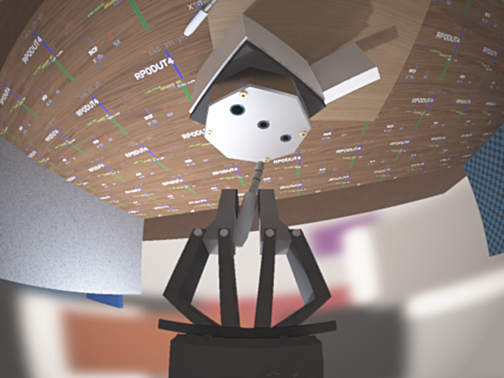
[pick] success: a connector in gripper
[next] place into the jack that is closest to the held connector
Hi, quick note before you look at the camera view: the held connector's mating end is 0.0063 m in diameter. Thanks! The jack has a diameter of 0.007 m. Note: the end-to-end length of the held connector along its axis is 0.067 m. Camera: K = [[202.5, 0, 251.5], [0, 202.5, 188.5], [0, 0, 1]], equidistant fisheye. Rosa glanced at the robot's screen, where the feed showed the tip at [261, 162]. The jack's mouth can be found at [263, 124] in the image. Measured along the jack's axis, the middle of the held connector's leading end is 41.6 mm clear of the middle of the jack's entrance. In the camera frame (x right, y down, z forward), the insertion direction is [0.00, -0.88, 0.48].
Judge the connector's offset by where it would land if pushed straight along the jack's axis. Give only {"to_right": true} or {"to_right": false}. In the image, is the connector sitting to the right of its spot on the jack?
{"to_right": false}
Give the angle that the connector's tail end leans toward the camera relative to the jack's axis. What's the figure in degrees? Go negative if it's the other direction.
2
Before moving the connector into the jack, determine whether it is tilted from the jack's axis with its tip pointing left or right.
right
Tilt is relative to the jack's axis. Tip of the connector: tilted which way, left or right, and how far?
15° to the right
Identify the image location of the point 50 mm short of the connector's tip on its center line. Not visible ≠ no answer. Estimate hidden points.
[244, 221]
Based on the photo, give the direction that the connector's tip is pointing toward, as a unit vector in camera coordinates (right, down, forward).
[0.25, -0.85, 0.47]
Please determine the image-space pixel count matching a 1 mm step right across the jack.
1.1
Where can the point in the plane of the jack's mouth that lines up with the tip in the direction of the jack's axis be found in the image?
[260, 125]
